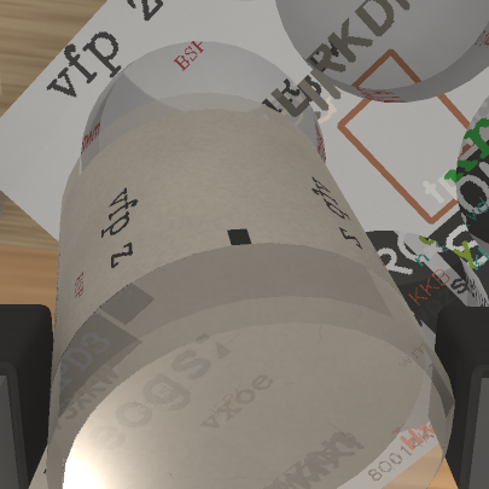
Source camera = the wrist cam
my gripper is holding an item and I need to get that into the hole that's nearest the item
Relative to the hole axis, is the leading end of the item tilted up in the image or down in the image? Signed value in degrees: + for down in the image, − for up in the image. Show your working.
Leading end at [198, 215]
50 mm back along its center line: [244, 403]
If it were straight, that would be at [174, 331]
The difference has a component of 80.3 px down in the image
At about 6.77 px/mm, that's 80.3 / 6.77 = 11.9 mm
Its back end leans asin(11.9 / 50) = 14° that way, so its leading end points up in the image
=> -14
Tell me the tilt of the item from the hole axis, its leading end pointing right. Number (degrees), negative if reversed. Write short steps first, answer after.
Leading end at [198, 215]
50 mm back along its center line: [244, 403]
If it were straight, that would be at [174, 331]
The difference has a component of 67.7 px right
At about 7.61 px/mm, that's 67.7 / 7.61 = 8.9 mm
Its back end leans asin(8.9 / 50) = 10° that way, so its leading end points left
=> -10
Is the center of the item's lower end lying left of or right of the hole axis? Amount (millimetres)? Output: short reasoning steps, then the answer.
Leading end at [198, 215], hole at [203, 166]
Gap along the axis ≈ 38.8 mm
Pushed straight in, it lands at [208, 167]
Its miss has a component of 4.7 px right
Scale that way ≈ 4.16 px/mm
Offset = 4.7 / 4.16 = 1.1 mm
=> 1.1 mm right
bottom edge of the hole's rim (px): [205, 280]
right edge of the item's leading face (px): [317, 204]
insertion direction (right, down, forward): [0.00, -0.32, 0.95]
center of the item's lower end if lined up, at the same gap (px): [192, 214]
